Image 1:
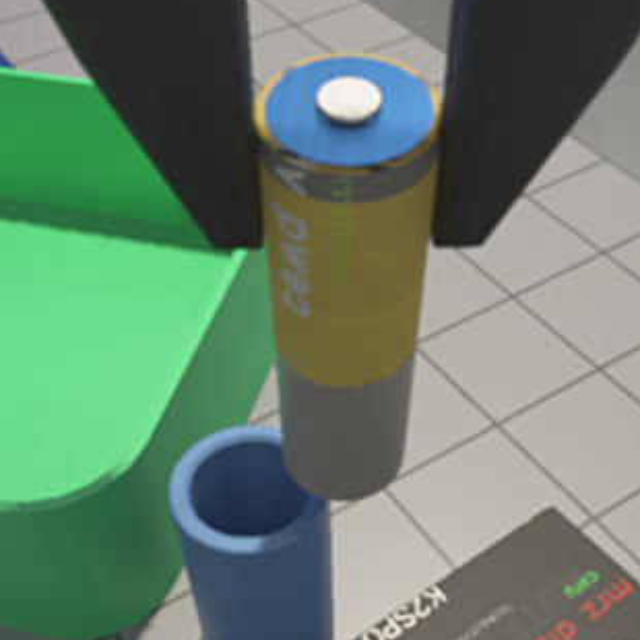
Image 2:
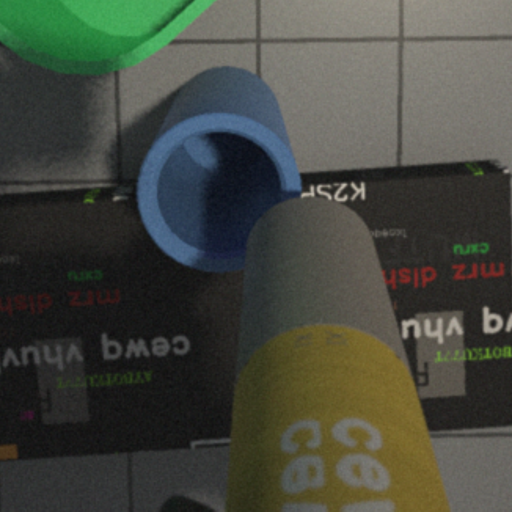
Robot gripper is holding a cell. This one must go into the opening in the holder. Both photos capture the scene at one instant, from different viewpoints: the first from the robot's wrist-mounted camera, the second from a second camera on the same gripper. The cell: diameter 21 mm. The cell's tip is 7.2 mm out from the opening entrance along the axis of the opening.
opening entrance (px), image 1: (249, 484)
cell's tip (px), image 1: (343, 450)
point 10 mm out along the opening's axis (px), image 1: (244, 448)
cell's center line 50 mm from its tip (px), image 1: (346, 238)
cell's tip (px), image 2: (309, 254)
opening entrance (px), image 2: (219, 194)
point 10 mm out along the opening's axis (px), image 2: (217, 216)
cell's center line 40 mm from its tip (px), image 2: (330, 464)
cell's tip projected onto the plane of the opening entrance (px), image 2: (305, 236)
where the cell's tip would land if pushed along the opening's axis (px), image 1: (344, 475)
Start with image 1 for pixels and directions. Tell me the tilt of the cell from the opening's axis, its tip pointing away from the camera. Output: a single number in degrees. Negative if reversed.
7
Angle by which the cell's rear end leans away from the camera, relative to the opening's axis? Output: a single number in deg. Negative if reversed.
-7
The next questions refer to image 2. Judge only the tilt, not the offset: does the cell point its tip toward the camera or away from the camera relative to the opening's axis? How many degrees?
toward, 6 deg
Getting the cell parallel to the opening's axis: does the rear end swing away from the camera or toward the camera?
toward
